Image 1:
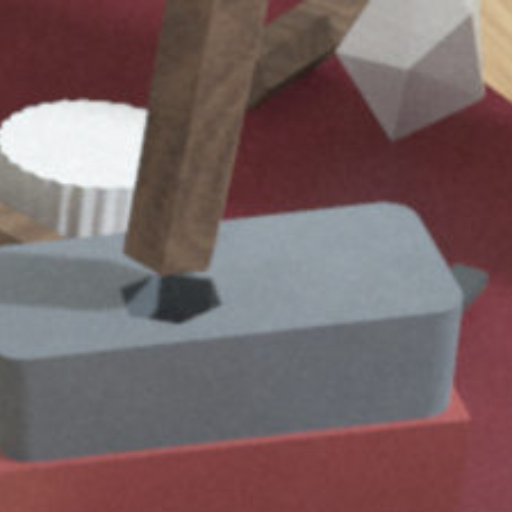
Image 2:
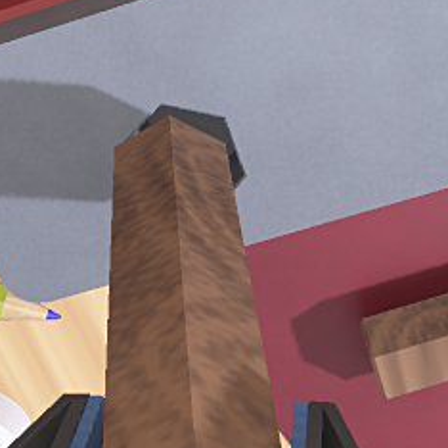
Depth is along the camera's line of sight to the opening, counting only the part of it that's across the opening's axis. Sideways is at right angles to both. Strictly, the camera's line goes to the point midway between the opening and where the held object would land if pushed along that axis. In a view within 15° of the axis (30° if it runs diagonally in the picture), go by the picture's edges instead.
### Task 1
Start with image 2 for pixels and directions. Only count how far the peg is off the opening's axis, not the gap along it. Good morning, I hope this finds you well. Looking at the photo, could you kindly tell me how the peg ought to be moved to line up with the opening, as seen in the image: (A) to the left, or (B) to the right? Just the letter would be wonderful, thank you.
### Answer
B
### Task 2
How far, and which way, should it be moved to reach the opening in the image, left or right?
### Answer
1.3 mm right
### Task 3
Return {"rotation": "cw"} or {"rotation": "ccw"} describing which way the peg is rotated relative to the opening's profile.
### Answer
{"rotation": "cw"}
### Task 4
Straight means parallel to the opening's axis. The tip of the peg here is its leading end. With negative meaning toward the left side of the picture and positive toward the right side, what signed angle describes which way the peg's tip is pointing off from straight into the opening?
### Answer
-10°
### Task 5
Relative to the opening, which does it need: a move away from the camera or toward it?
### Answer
away
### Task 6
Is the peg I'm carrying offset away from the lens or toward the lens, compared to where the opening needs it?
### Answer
It's offset toward the lens.
